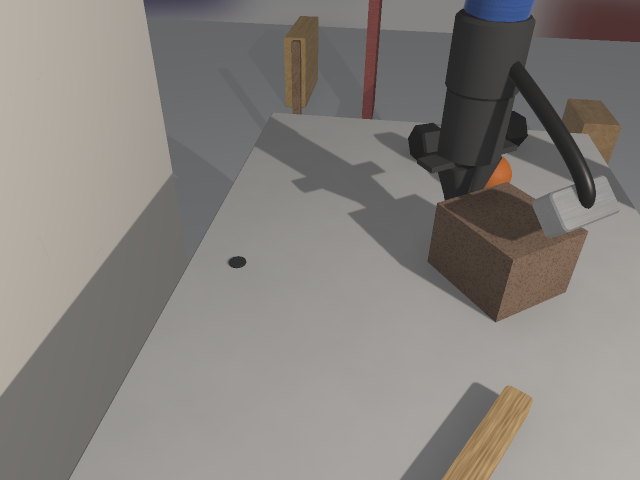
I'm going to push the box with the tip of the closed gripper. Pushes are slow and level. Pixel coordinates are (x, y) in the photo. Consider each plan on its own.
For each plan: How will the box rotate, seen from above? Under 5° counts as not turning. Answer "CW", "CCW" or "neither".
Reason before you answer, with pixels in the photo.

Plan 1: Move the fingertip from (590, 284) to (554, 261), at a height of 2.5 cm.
Center of mass: (501, 247)
Looking along the push, its line passes 4.1 cm right of the center of mass.
Pushing on the right turns it counterclockwise.
Answer: CCW

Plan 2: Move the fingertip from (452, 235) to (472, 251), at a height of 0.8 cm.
Center of mass: (501, 247)
The line of the push goes through the center of mass.
That leaves almost no lever to turn it.
Answer: neither
